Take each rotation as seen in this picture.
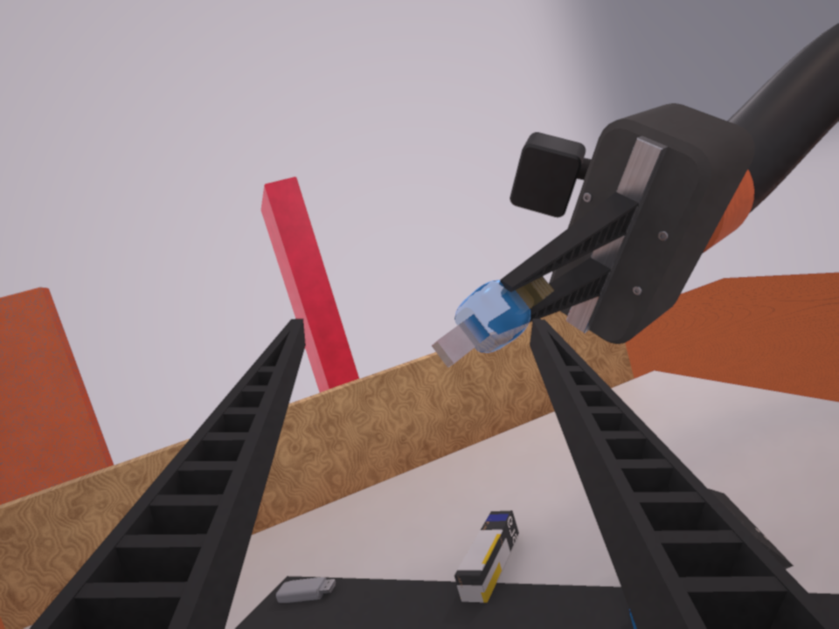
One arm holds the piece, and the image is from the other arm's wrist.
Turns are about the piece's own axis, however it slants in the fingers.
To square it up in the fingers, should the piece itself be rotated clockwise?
No
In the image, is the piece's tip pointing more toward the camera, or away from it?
Toward
